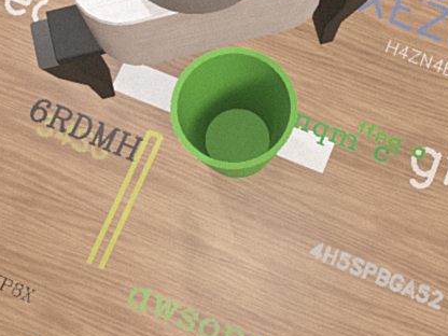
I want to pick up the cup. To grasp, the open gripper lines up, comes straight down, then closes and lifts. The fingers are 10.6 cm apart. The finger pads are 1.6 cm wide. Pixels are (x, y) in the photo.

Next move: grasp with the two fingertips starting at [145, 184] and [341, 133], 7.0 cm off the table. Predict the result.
It slips out as the fingers close.
